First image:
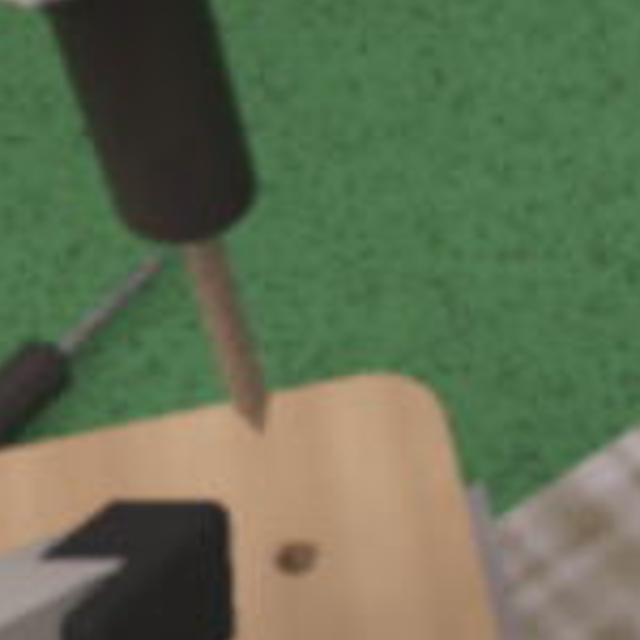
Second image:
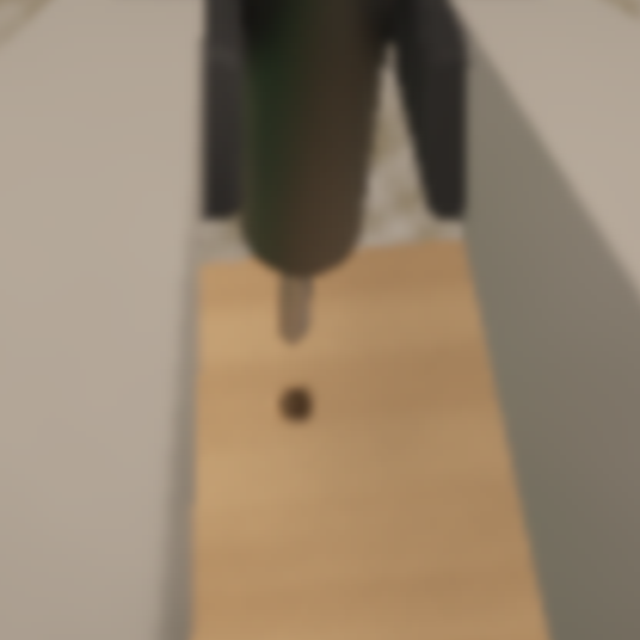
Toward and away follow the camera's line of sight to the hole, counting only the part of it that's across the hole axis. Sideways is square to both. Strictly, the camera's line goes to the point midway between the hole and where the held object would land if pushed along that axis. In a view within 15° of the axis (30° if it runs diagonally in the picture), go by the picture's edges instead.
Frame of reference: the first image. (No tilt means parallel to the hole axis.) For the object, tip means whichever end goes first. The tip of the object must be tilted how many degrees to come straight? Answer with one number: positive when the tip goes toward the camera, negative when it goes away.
+2°
